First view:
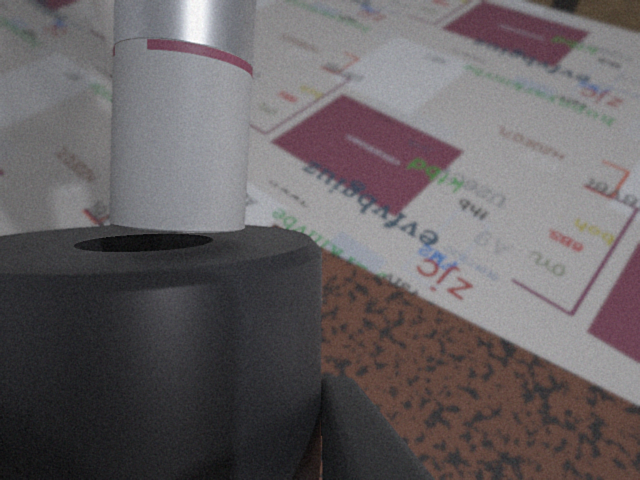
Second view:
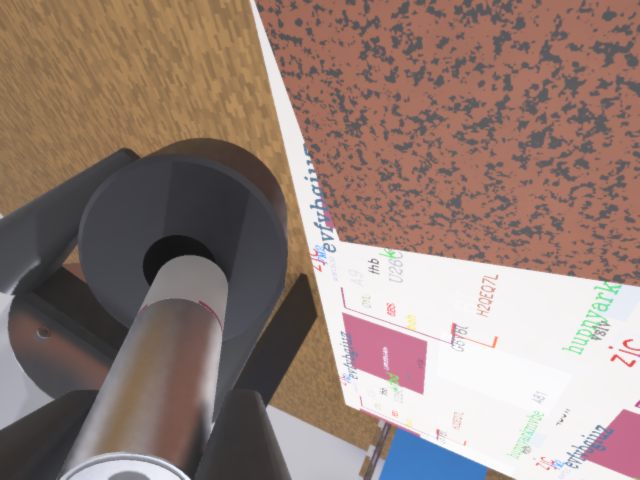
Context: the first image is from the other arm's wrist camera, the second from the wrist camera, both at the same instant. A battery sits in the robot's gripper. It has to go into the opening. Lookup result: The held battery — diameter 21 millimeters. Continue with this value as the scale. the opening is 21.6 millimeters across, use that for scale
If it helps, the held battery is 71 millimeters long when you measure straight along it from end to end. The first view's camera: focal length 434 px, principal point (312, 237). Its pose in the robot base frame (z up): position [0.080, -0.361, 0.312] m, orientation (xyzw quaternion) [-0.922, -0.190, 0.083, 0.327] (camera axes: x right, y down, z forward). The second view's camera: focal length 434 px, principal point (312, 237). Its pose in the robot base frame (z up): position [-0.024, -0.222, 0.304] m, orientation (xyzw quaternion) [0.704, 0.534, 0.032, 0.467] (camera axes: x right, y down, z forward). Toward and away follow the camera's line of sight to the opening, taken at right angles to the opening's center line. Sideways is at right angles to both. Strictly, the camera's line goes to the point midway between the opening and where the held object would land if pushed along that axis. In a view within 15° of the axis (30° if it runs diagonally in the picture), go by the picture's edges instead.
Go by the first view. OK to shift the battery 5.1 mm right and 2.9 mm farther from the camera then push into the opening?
Not yet. That move goes the wrong way. Swing the battery's back end 4° left, pivoting on its tip. Shift the battery 5.1 mm left and 2.9 mm farther from the camera. Then push it straight in.
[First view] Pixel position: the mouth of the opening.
(147, 241)
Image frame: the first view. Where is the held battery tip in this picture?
(179, 226)
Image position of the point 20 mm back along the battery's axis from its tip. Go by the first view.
(184, 101)
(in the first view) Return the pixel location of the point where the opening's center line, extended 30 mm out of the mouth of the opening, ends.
(138, 52)
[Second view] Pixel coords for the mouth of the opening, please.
(180, 269)
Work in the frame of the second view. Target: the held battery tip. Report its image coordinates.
(191, 287)
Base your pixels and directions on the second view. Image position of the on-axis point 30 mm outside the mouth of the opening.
(149, 321)
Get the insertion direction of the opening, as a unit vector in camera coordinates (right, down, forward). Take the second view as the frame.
[-0.06, -0.33, 0.94]
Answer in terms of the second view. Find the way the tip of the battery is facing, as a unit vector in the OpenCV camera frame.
[-0.13, -0.34, 0.93]
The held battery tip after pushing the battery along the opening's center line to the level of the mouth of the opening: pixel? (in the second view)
(193, 284)
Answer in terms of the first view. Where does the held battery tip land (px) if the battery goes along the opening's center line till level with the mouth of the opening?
(180, 242)
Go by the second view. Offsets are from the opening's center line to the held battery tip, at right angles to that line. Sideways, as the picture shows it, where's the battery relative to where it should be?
Too far right
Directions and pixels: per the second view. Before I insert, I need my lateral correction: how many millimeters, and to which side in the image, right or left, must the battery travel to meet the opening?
5.4 mm, left
